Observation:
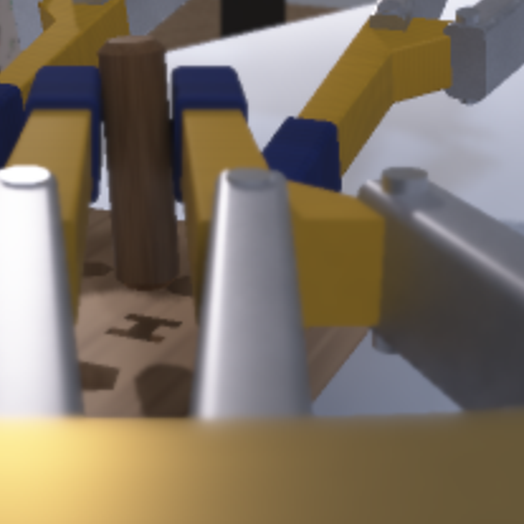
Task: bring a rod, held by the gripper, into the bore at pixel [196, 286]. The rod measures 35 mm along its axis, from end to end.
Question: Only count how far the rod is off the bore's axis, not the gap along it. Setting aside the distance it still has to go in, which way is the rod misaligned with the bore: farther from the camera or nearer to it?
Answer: Nearer
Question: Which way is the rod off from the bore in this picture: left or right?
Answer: left
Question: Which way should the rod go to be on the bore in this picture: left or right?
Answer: right
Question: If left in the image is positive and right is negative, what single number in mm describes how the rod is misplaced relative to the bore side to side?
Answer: +7 mm
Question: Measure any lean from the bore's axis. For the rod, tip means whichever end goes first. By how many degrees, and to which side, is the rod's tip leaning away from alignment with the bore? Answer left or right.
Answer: 4 degrees, right
